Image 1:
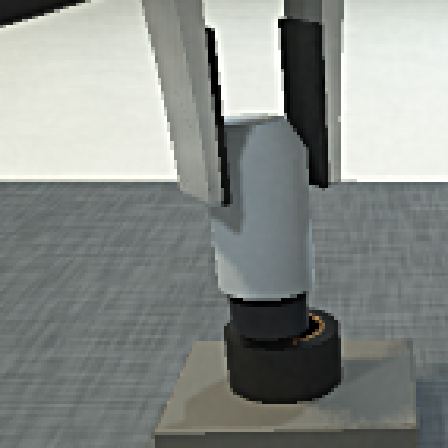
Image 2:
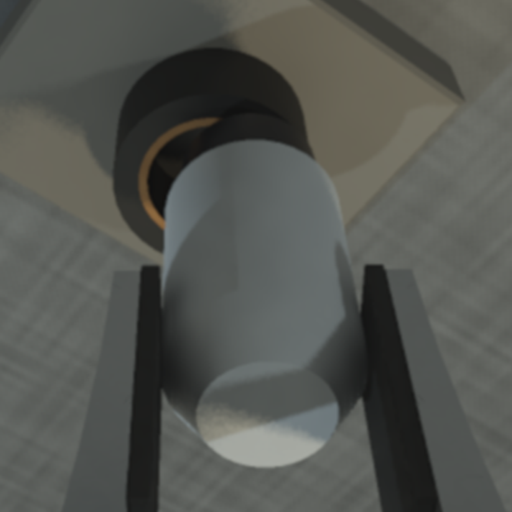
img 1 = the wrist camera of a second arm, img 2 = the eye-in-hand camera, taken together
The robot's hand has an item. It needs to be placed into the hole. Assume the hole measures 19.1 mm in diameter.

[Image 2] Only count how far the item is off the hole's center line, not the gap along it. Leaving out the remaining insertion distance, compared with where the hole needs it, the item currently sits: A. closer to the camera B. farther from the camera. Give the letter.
A

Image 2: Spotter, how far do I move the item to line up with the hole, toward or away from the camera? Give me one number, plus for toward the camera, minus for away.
-3.4 mm
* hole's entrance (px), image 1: (282, 327)
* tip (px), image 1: (272, 335)
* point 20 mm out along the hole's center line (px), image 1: (275, 252)
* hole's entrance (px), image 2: (212, 183)
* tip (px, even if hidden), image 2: (248, 162)
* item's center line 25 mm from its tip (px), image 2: (255, 263)
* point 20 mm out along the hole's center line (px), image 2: (215, 262)
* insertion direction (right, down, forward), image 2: [0.00, -0.55, 0.83]
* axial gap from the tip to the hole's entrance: 0.4 mm
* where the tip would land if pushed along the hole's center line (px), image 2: (248, 161)
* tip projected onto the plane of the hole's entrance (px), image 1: (272, 336)
